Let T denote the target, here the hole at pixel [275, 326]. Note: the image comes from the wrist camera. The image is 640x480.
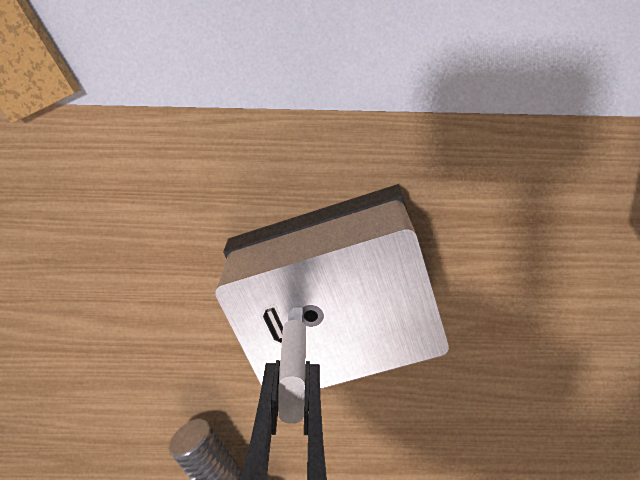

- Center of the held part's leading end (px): (295, 324)
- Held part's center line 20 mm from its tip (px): (293, 364)
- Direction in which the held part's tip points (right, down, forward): [-0.02, -0.44, 0.90]
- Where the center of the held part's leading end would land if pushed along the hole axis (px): (295, 324)
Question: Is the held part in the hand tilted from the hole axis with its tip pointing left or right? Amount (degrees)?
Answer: 1 degree left
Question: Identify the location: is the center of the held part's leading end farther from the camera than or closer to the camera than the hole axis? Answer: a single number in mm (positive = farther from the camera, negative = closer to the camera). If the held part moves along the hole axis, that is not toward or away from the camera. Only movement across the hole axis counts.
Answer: -1.5
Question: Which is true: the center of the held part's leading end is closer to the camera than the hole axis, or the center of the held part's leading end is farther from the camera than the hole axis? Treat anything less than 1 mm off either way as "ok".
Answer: Closer
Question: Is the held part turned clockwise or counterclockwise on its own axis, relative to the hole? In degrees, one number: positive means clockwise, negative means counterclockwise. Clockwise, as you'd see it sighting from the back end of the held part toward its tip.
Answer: 21
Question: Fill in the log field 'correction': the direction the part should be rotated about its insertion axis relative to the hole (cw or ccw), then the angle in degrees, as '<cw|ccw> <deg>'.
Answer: ccw 21
